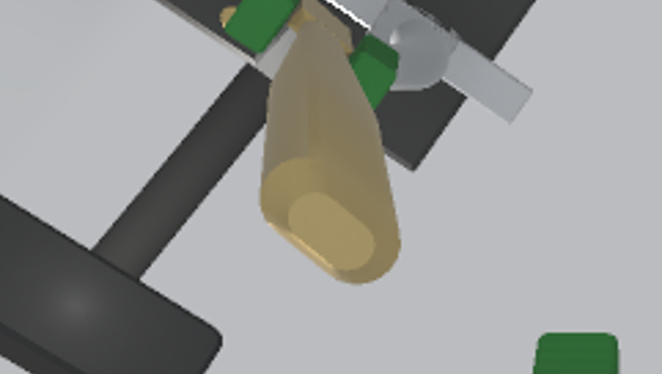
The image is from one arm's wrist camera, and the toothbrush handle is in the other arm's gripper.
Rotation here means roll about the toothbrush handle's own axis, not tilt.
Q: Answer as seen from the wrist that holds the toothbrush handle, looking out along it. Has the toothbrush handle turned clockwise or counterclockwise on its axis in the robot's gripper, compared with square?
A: Counterclockwise
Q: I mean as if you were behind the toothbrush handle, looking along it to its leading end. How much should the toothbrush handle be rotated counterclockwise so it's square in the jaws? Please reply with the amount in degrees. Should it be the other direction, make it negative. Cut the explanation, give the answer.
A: -8
